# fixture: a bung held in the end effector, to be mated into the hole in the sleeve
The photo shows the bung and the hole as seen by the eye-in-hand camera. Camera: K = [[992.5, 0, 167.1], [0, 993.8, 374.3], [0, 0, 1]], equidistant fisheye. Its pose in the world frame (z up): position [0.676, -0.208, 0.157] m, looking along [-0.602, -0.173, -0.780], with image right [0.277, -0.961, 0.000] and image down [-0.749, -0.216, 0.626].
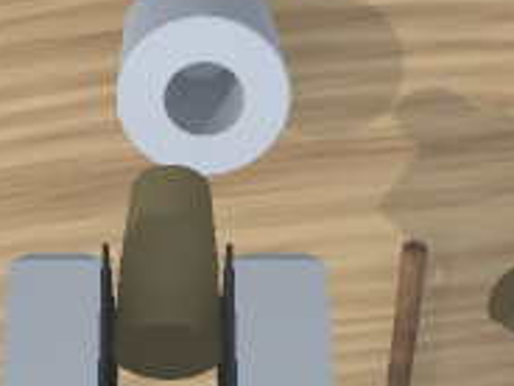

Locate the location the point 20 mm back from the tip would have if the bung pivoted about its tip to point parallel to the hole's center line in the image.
(171, 280)
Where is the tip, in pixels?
(170, 190)
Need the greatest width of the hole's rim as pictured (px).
81 px
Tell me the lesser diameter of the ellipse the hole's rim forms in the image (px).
74 px
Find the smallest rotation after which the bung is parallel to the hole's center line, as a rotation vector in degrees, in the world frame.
[-5, 22, 0]
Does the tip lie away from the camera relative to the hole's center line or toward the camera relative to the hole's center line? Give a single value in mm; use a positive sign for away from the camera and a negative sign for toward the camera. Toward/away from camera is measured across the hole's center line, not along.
1.5
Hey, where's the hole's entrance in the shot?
(204, 99)
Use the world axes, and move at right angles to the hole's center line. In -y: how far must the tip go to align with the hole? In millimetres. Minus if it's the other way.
4.1
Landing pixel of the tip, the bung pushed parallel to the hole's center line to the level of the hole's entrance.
(170, 110)
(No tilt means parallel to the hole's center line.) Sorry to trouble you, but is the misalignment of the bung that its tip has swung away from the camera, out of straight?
No
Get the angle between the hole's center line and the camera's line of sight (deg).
23°
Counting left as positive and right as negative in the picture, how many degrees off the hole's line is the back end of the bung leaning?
2°
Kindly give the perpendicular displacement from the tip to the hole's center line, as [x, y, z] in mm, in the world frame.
[3.0, -4.1, 0.0]
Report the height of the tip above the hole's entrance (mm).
24.3 mm
